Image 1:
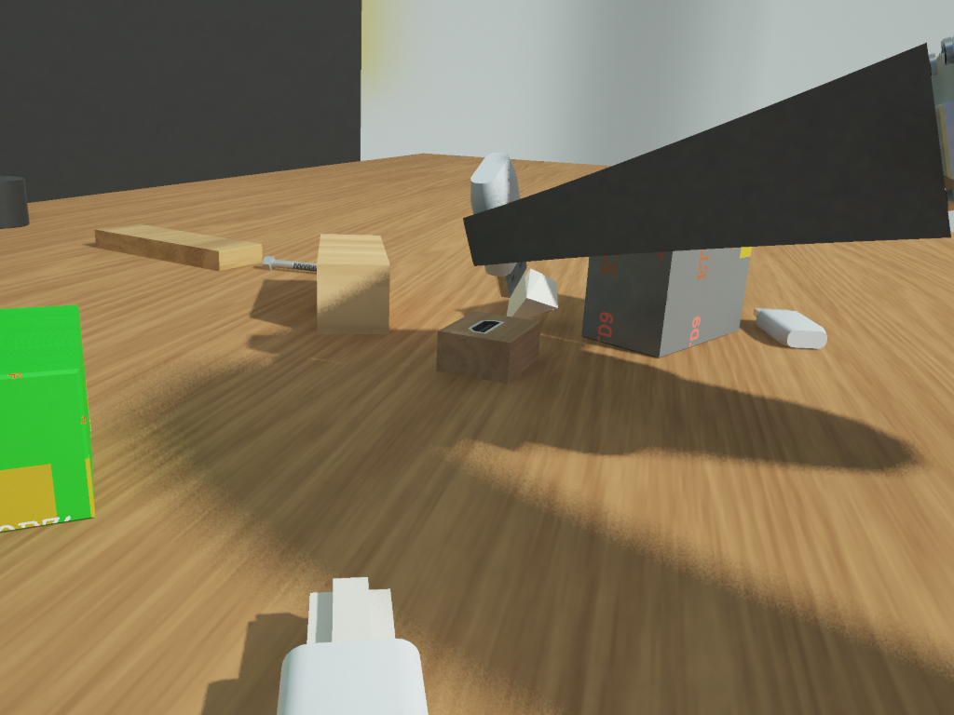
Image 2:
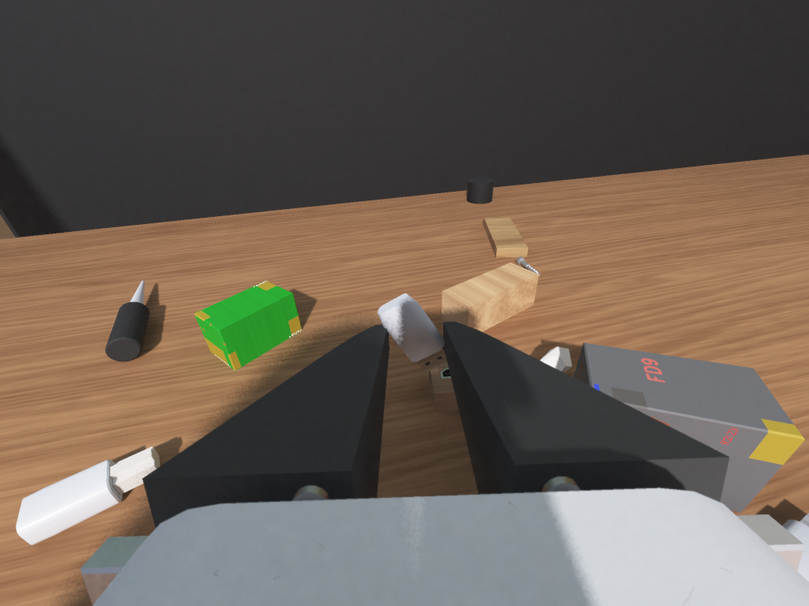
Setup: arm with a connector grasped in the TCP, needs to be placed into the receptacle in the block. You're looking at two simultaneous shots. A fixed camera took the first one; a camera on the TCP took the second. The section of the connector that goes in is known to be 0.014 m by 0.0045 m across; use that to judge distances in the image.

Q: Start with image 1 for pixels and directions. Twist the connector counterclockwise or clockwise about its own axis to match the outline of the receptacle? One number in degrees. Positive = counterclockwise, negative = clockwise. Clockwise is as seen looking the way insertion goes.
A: 2.5
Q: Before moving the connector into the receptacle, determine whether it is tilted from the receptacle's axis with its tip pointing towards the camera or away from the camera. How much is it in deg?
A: away, 27.4°
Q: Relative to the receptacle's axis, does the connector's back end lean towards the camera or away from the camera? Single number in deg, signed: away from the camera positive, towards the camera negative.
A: -27.4
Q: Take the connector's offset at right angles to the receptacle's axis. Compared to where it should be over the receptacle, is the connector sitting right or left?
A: right
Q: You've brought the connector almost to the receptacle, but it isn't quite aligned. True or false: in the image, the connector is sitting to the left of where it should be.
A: False
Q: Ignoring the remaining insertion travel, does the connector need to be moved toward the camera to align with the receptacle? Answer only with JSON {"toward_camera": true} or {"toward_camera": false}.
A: {"toward_camera": false}
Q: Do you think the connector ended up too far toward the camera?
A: Yes
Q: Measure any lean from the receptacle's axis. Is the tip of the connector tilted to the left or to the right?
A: The tip is tilted to the right.
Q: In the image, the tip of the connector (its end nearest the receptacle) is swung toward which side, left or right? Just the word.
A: right
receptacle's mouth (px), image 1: (485,326)
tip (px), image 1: (511,282)
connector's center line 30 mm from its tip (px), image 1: (495,195)
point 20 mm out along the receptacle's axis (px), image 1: (488,264)
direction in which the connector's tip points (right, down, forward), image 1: [0.18, 0.71, 0.68]
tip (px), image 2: (437,363)
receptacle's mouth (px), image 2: (456,372)
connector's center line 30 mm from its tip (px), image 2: (403,317)
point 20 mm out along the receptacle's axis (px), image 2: (458,342)
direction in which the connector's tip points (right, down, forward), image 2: [0.53, 0.72, 0.44]
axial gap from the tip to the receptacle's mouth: 18 mm
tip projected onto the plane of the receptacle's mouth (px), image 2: (437,391)
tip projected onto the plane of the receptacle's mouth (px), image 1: (507,340)
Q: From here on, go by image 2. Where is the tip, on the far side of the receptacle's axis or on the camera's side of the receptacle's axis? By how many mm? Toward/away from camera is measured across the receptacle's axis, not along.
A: camera's side, 14 mm
